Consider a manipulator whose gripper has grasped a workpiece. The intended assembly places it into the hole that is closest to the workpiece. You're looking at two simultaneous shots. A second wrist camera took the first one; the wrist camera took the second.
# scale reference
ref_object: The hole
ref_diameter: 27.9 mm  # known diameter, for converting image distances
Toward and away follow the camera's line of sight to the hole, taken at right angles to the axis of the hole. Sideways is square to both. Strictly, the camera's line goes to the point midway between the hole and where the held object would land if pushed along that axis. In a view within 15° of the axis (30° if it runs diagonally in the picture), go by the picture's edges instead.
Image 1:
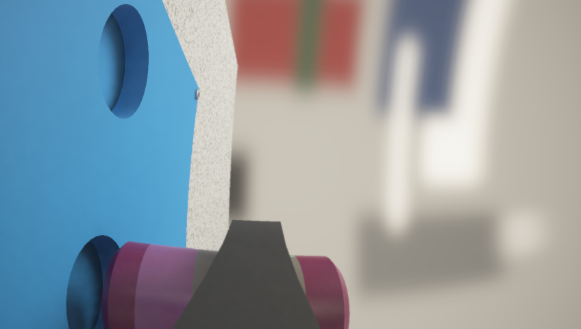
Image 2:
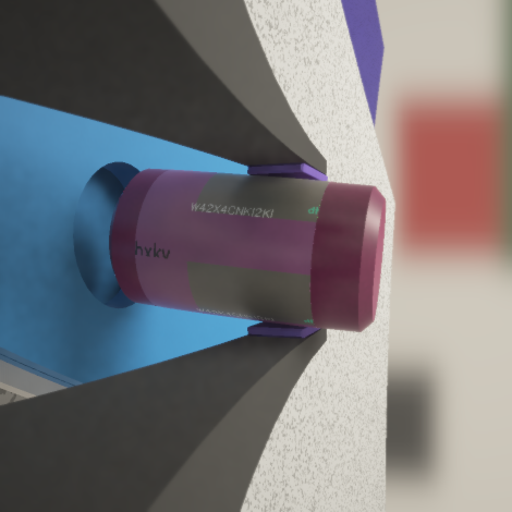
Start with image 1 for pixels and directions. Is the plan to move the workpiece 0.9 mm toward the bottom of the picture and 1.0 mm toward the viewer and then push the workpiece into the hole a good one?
No. Swing the workpiece's tail end 9 degrees toward the viewer, pivoting on its leading end. Then make that move, and guide it straight in.
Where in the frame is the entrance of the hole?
[102, 298]
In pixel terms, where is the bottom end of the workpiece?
[118, 297]
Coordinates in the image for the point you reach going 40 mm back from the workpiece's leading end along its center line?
[299, 310]
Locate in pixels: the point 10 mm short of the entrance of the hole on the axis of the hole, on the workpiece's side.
[143, 305]
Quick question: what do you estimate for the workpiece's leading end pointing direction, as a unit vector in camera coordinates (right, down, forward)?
[-0.97, -0.10, -0.22]
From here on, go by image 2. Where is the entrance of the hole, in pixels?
[121, 235]
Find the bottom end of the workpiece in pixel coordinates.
[139, 235]
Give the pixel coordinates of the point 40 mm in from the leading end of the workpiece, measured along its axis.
[338, 256]
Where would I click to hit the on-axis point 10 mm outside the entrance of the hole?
[161, 234]
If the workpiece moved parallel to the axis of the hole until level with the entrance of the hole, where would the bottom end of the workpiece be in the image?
[126, 235]
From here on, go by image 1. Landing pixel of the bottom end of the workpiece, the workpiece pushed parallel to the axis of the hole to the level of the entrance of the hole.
[104, 294]
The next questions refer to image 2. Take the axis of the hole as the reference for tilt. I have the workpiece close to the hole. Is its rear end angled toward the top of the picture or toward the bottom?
Bottom
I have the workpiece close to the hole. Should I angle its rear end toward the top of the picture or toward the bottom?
Top
